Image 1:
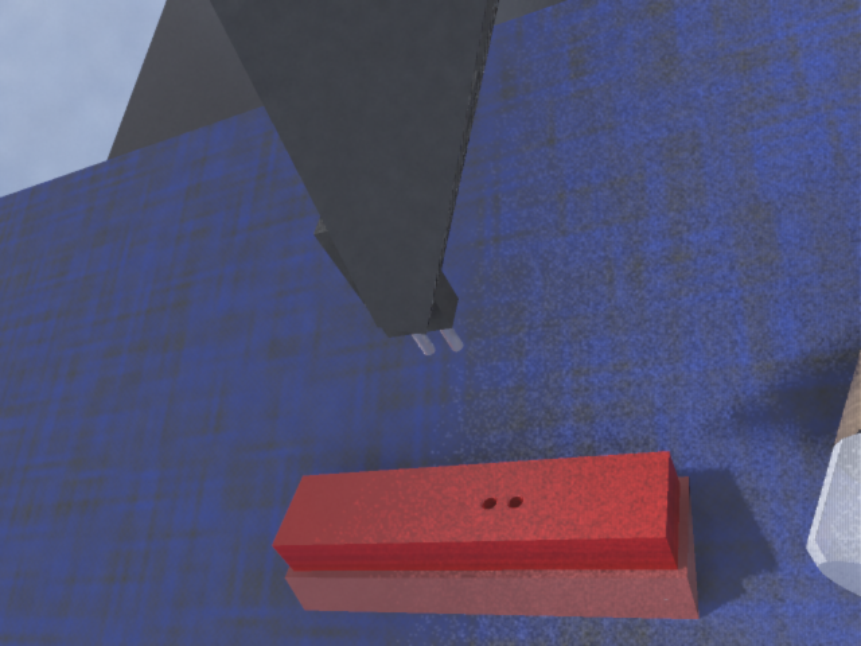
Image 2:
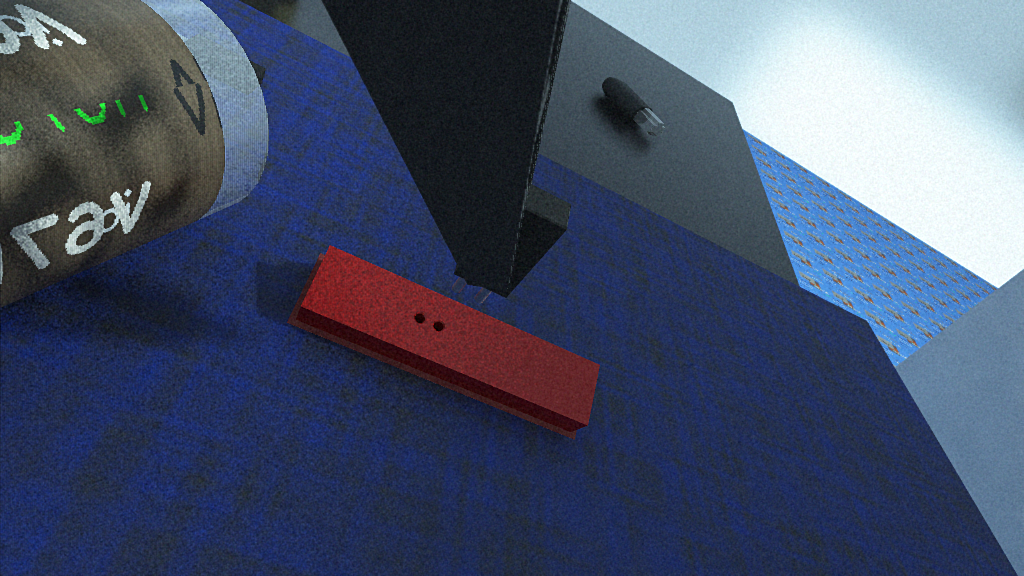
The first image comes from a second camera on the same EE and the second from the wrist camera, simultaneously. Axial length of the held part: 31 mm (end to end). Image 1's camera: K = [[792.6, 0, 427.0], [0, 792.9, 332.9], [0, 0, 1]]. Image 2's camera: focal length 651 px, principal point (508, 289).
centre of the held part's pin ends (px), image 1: (443, 348)
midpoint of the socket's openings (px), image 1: (501, 501)
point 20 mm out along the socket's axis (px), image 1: (462, 428)
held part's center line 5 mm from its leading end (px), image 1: (431, 329)
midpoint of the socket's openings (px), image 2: (429, 321)
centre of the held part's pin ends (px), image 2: (467, 294)
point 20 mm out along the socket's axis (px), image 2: (456, 291)
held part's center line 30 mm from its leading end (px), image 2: (537, 206)
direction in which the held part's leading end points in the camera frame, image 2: [-0.43, 0.49, 0.75]
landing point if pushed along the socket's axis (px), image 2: (420, 343)
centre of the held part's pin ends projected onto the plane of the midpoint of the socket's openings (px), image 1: (509, 474)
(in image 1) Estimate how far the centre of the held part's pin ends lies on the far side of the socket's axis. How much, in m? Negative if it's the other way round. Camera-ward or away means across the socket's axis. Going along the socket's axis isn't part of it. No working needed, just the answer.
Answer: 0.0052
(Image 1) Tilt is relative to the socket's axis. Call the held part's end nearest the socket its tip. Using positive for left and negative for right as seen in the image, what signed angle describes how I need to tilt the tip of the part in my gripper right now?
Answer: 4.6°
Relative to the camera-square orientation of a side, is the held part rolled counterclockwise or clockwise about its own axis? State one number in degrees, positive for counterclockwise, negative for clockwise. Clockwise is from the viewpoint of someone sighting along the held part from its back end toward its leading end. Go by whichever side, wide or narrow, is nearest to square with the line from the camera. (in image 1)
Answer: -35.1
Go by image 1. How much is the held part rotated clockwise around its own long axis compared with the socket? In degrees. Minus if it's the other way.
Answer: 0.0
